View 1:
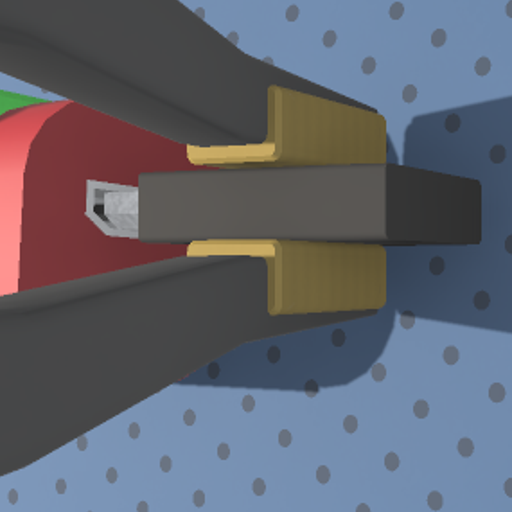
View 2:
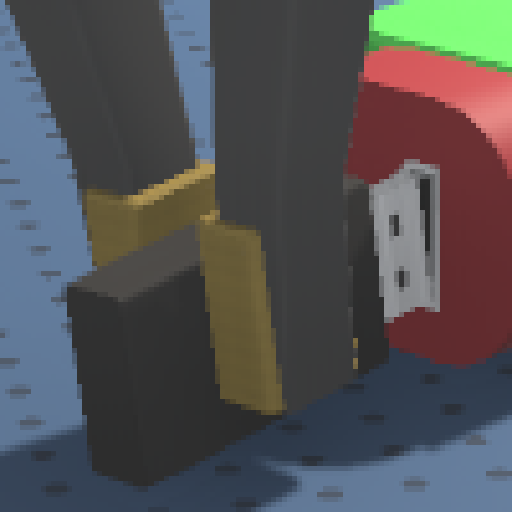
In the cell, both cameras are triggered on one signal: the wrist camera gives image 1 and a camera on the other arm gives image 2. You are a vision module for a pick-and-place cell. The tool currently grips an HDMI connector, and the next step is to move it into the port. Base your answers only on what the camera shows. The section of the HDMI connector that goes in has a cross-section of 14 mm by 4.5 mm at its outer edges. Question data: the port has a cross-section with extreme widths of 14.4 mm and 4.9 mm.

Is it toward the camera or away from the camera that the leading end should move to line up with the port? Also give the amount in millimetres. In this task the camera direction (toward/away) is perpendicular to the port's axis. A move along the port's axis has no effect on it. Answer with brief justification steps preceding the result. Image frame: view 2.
View 2: leading end at (410, 234), port at (416, 233)
View 1: leading end at (149, 214), port at (146, 213)
Let g be the gap along the axis, d the offset away from view 2's camera, and s the offset downward in view 2
s ≈ -0.1 mm
In view 2 it looks 0.6 mm out along the axis: 0.73 g + 0.69 d = 0.6
In view 1 it looks 0.1 mm across the axis (down is positive): 0.95 d - 0.33 s = 0.1
Solving: g = 0.8 mm, d = 0.1 mm
Answer: Toward, 0.1 mm
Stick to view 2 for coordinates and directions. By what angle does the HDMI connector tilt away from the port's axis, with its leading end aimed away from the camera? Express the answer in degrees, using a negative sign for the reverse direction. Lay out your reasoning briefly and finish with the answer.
Leading end at (410, 234)
30 mm back along its center line: (208, 335)
If it were straight, that would be at (207, 310)
The difference has a component of 8.8 px away from the camera
At about 6.35 px/mm, that's 8.8 / 6.35 = 1.4 mm
Its rear end leans asin(1.4 / 30) = 3° that way, so its leading end points toward the camera
Answer: -3
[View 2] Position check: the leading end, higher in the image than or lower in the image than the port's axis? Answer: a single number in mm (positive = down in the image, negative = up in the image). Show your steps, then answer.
Leading end at (410, 234), port at (416, 233)
Gap along the axis ≈ 0.8 mm
Pushed straight in, it lands at (415, 232)
Its miss has a component of 0.8 px up in the image
Scale that way ≈ 9.36 px/mm
Offset = 0.8 / 9.36 = 0.1 mm
Answer: -0.1
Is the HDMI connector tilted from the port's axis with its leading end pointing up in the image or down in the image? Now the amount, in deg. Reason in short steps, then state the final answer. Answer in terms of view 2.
Leading end at (410, 234)
30 mm back along its center line: (208, 335)
If it were straight, that would be at (207, 310)
The difference has a component of 23.9 px down in the image
At about 9.97 px/mm, that's 23.9 / 9.97 = 2.4 mm
Its rear end leans asin(2.4 / 30) = 5° that way, so its leading end points up in the image
Answer: Up, 5 degrees
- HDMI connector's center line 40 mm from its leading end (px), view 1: (409, 207)
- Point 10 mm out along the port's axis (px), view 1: (200, 211)
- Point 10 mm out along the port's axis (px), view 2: (351, 257)
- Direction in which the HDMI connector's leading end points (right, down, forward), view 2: [0.68, -0.31, 0.66]
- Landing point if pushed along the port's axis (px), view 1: (145, 214)
